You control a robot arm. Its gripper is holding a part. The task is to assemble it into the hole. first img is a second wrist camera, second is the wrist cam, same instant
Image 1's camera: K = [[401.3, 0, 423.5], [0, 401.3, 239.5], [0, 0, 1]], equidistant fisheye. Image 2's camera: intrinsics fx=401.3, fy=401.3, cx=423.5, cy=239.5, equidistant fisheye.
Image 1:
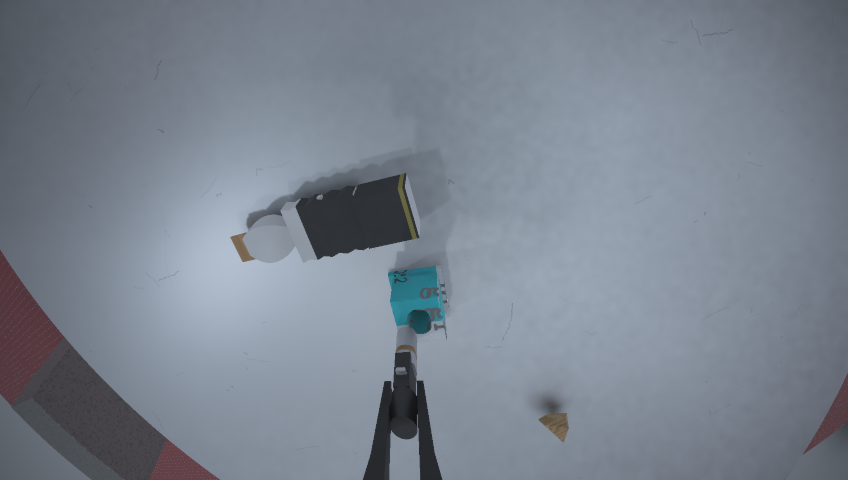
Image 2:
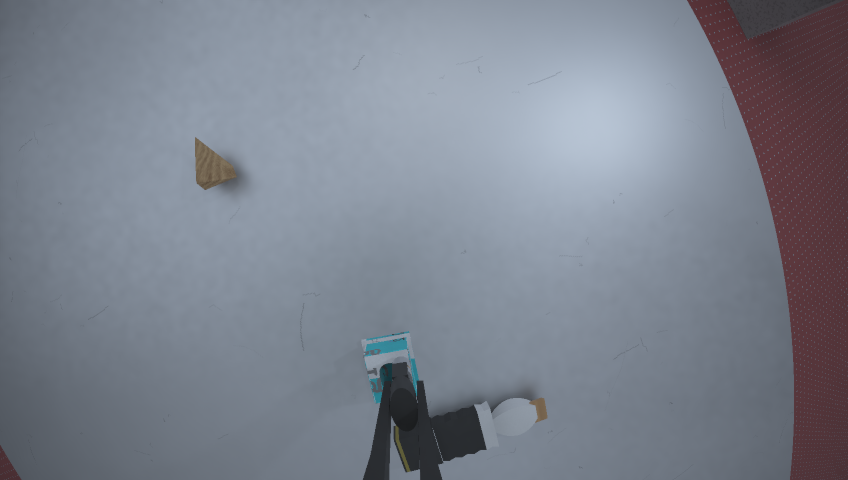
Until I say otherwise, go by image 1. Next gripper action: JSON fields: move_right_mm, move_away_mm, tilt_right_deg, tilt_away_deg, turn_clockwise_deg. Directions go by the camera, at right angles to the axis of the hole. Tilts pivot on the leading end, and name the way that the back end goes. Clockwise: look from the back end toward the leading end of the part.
{"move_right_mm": 5.4, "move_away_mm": -6.0, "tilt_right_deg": -1, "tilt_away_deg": -4, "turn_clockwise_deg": -2}

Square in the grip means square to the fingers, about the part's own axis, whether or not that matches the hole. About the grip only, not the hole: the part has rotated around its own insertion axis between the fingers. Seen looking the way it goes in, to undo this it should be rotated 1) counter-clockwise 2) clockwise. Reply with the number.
2

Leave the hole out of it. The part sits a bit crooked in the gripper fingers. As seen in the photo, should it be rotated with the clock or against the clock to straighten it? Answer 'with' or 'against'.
with
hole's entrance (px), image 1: (419, 322)
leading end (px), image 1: (407, 336)
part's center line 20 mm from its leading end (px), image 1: (405, 369)
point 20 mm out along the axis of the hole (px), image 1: (418, 352)
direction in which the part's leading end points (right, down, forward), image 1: [0.00, -0.54, 0.84]
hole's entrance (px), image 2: (390, 377)
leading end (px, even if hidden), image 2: (402, 368)
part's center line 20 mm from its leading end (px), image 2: (402, 383)
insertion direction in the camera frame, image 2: [-0.08, -0.06, 1.00]
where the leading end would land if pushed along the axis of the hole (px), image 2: (401, 366)
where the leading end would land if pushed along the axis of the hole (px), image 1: (407, 331)

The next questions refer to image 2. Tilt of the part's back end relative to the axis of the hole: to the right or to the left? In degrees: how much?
0°

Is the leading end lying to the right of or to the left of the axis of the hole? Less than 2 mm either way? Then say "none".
right

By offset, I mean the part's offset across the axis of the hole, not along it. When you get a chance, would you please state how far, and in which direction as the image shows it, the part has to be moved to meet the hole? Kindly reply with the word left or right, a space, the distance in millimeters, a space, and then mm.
left 5.6 mm
